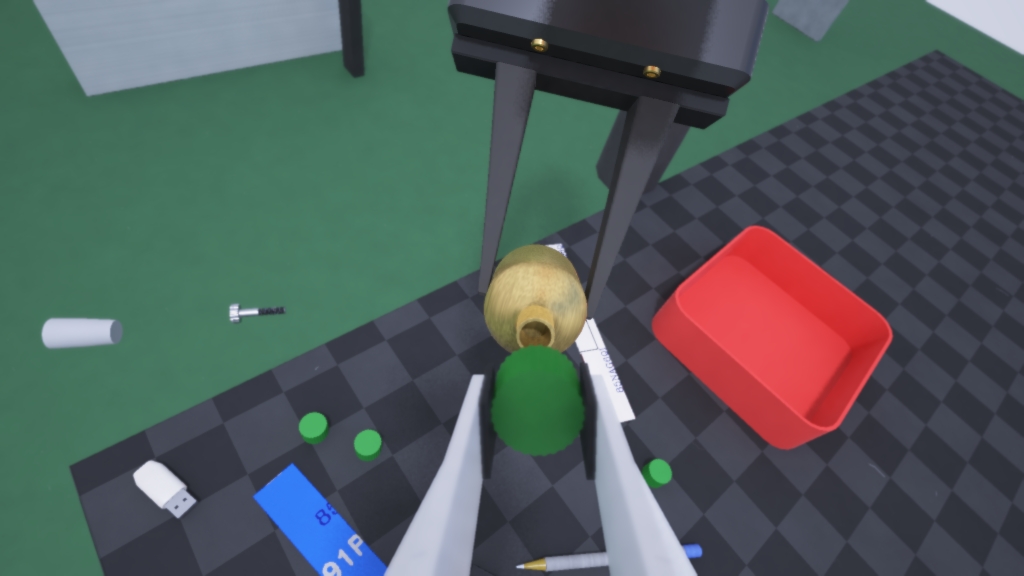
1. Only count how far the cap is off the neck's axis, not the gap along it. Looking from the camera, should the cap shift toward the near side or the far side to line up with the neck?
Near side
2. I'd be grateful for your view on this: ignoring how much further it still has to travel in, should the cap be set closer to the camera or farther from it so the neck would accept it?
closer
